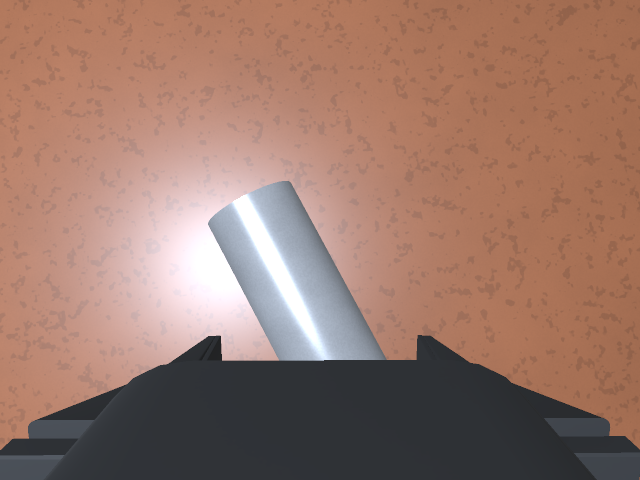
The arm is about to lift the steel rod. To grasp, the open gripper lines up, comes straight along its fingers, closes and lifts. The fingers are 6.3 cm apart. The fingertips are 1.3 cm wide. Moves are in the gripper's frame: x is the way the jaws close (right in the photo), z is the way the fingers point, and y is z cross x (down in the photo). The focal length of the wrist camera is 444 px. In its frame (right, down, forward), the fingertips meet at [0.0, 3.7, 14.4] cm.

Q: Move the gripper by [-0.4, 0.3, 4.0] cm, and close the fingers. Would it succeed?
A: No

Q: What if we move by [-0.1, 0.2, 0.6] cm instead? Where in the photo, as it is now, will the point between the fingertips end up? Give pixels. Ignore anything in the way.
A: [317, 351]

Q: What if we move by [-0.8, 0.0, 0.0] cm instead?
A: [293, 353]

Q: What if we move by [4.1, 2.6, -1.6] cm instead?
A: [456, 459]

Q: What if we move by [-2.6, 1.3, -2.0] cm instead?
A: [227, 427]

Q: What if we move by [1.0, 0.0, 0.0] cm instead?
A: [350, 353]

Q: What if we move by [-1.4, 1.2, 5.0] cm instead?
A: [288, 330]
